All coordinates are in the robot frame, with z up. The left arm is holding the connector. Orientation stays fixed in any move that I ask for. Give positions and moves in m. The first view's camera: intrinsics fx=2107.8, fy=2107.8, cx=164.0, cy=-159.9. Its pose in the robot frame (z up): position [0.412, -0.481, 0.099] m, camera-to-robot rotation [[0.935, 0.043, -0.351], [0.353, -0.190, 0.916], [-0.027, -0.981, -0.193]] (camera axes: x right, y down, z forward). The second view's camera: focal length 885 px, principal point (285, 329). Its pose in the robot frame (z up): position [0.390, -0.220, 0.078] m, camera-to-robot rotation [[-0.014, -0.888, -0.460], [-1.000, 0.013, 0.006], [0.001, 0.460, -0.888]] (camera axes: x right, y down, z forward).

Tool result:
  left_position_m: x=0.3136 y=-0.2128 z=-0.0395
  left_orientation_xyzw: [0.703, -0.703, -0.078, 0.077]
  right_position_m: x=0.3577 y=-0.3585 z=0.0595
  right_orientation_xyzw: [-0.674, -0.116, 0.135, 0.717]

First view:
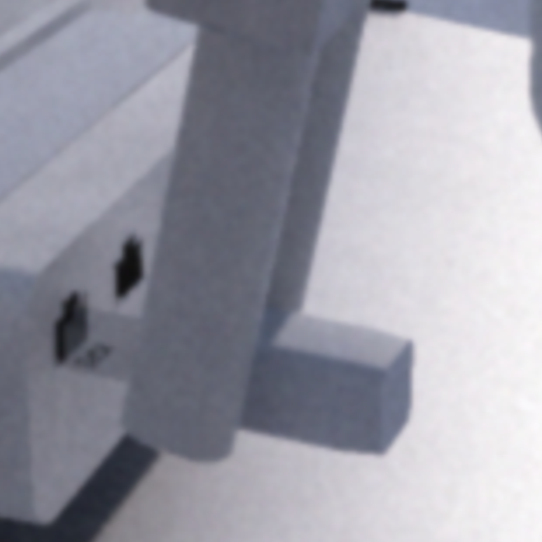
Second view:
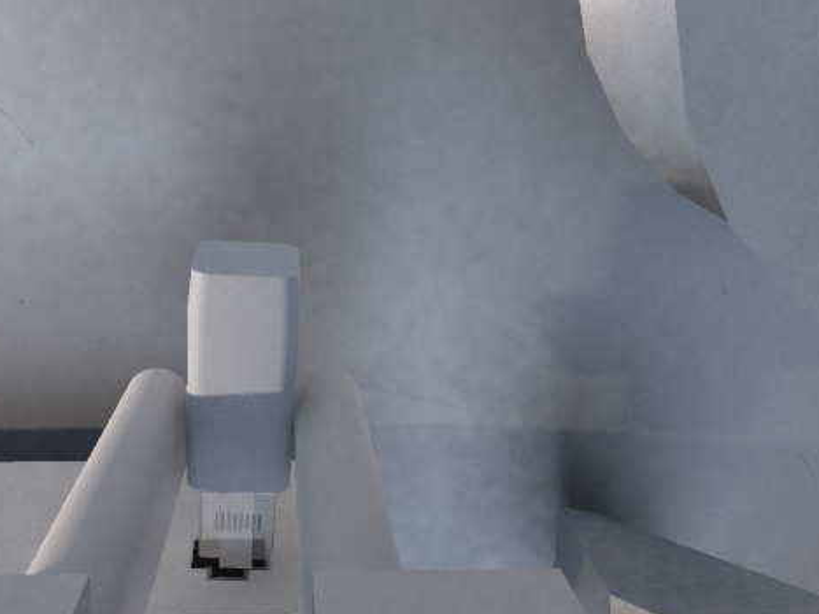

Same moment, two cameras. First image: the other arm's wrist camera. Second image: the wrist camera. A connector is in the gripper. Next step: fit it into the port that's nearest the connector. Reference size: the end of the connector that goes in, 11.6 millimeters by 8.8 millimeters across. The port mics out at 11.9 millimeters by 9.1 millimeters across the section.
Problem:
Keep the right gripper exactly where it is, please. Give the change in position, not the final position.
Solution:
x=0.0000 y=0.0000 z=0.0000

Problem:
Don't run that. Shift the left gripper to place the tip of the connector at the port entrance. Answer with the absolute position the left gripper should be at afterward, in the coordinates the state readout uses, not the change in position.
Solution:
x=0.3115 y=-0.2115 z=-0.0402
